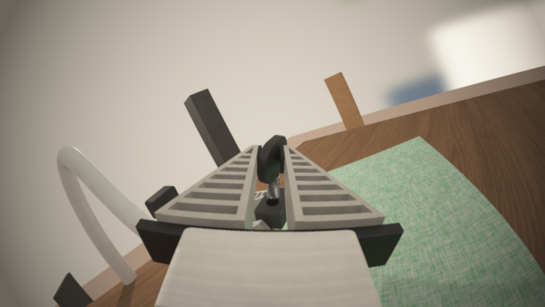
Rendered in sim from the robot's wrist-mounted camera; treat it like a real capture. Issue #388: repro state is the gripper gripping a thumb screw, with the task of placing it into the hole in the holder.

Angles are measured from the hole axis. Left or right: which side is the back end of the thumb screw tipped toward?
Right
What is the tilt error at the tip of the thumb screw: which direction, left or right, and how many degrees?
Left, 7°
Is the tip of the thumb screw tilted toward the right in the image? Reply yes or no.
no
